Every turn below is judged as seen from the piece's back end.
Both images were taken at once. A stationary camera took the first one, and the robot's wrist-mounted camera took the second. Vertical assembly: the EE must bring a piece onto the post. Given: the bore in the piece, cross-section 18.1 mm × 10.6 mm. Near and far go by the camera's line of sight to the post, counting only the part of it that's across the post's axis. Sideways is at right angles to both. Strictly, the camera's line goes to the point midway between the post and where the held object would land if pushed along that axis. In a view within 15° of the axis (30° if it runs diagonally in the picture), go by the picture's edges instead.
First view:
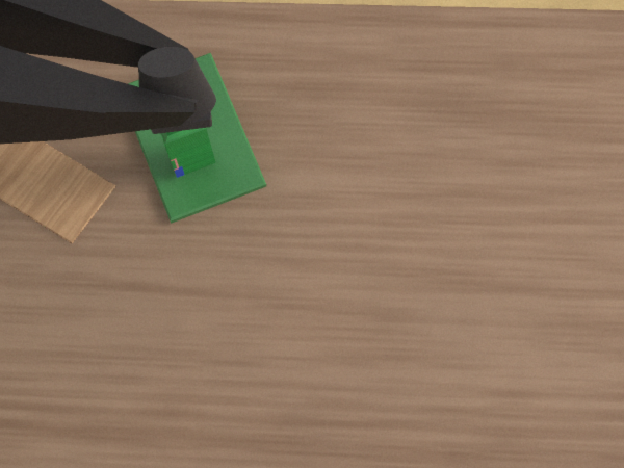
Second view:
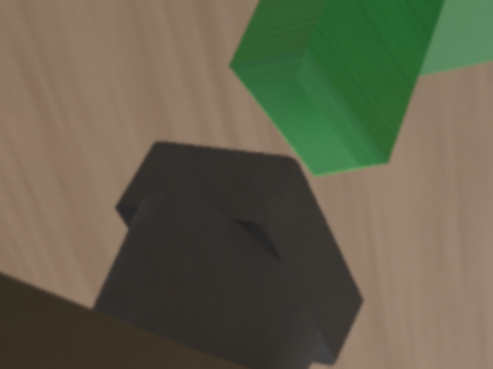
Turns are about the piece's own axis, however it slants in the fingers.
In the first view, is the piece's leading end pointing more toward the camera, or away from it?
Away
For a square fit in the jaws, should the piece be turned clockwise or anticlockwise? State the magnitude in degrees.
Clockwise, 0.1 degrees
